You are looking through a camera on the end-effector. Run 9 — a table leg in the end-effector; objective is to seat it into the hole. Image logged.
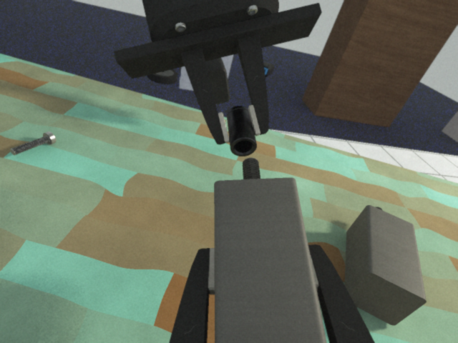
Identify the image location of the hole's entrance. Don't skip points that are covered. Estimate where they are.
(243, 147)
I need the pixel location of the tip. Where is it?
(250, 162)
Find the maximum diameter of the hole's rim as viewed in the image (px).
17
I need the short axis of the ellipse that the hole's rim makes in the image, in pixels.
12
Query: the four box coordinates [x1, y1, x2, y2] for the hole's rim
[235, 141, 252, 153]
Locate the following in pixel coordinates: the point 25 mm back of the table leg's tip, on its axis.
(254, 208)
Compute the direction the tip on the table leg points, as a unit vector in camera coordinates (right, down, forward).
[-0.01, -0.76, 0.65]
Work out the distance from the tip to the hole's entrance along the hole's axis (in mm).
9.2
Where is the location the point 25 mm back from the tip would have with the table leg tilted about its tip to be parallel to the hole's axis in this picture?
(258, 207)
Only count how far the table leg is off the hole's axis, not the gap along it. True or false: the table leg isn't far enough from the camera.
False
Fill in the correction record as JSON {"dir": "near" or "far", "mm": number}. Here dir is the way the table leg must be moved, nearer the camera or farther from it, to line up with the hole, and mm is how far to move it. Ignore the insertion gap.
{"dir": "near", "mm": 1.3}
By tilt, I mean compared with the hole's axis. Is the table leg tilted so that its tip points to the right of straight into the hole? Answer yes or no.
yes
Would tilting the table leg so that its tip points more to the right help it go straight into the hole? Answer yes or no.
no
